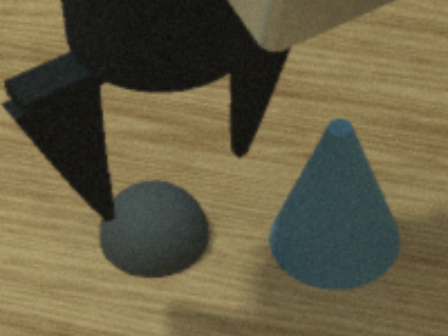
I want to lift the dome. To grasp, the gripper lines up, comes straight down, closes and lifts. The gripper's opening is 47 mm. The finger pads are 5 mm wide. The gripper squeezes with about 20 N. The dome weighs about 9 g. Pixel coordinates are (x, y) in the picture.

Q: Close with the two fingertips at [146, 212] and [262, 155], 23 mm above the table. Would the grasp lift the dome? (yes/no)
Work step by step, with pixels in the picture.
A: Way in: clear.
Between the pads: nothing. They close 5 mm short of it.
Answer: no
